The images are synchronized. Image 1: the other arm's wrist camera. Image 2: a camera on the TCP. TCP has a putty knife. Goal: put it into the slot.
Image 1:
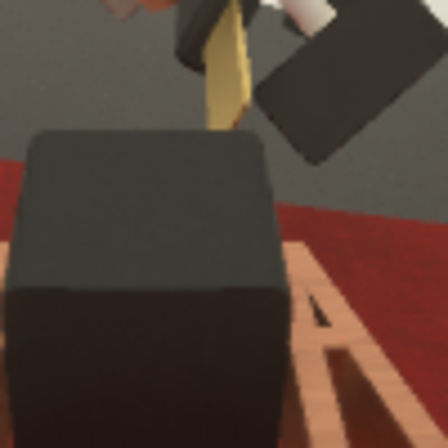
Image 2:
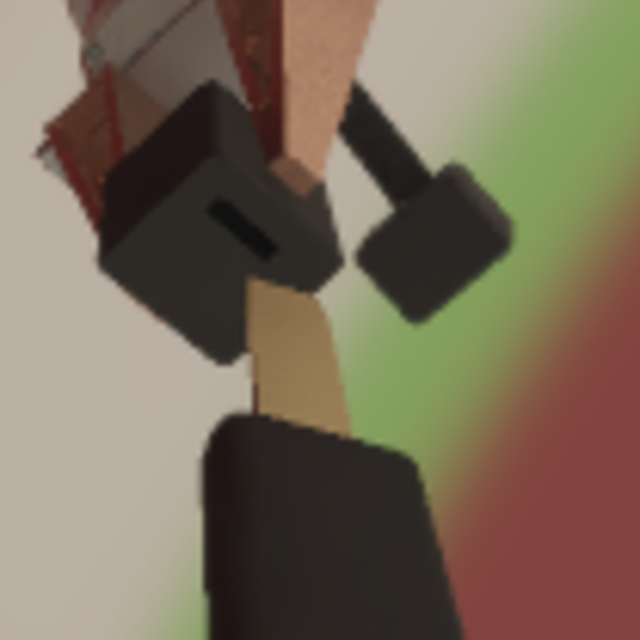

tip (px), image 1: x=231, y=130
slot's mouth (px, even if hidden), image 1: x=198, y=239
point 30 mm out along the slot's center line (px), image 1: x=189, y=119
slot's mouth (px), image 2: x=243, y=229
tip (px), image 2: x=283, y=290
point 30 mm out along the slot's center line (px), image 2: x=255, y=330
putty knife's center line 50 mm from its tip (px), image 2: x=316, y=504
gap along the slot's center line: 27.8 mm
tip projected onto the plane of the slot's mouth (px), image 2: x=269, y=200
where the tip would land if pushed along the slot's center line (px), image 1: x=247, y=242
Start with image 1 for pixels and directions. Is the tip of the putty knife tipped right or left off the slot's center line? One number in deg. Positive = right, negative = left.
-1
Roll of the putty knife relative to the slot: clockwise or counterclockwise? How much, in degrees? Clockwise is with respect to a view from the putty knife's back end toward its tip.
counterclockwise, 26 degrees
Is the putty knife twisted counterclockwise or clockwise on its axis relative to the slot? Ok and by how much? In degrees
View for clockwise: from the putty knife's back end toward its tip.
counterclockwise, 26 degrees
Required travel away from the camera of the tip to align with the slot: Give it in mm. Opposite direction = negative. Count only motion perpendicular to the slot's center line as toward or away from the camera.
-1.5
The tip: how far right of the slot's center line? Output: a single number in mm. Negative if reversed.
6.1
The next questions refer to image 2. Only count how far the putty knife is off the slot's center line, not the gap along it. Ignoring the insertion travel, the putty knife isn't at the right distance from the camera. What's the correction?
Move it farther from the camera.
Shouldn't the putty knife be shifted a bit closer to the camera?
No
